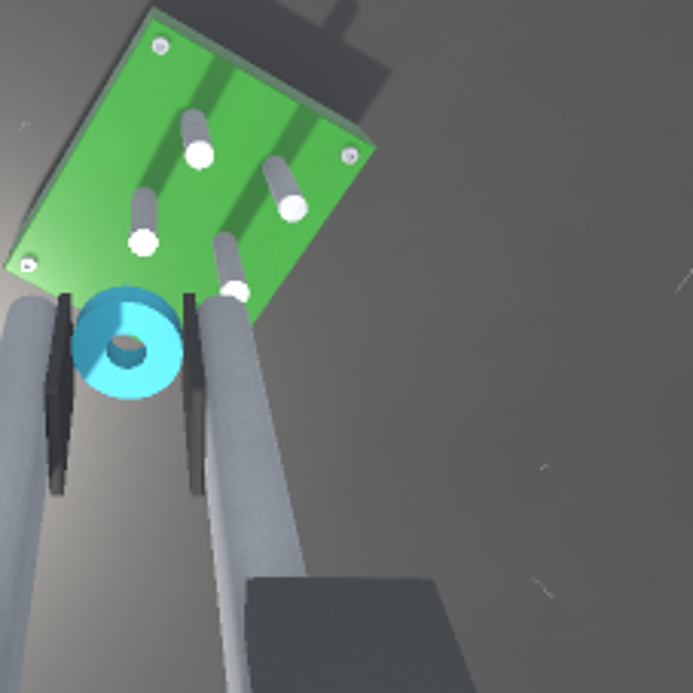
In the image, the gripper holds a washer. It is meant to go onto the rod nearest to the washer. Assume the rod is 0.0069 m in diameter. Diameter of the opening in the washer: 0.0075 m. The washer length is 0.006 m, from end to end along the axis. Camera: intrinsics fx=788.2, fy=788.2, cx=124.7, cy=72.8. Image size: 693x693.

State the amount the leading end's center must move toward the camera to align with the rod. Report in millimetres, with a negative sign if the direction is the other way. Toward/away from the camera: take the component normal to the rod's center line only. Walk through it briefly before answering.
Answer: Leading end at [128, 333], rod at [143, 242]
Gap along the axis ≈ 45.6 mm
Pushed straight on, it lands at [133, 230]
Its miss has a component of 11.6 px toward the camera
Scale that way ≈ 3.76 px/mm
Offset = 11.6 / 3.76 = 3.1 mm
Answer: -3.1
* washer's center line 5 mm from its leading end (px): [126, 349]
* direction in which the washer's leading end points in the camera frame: [0.09, -0.28, 0.96]
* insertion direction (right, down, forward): [0.03, -0.23, 0.97]
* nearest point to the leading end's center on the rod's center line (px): [142, 348]
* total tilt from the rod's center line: 4°
